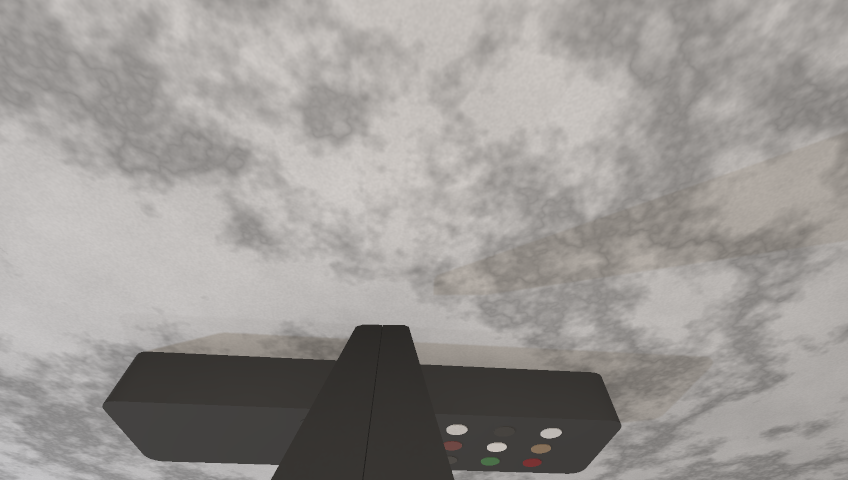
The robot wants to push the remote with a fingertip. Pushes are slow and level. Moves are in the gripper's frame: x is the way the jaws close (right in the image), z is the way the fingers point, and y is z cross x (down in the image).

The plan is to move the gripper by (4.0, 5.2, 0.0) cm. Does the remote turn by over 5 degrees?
Yes.

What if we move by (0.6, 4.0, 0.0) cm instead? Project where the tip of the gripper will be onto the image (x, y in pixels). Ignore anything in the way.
(407, 405)
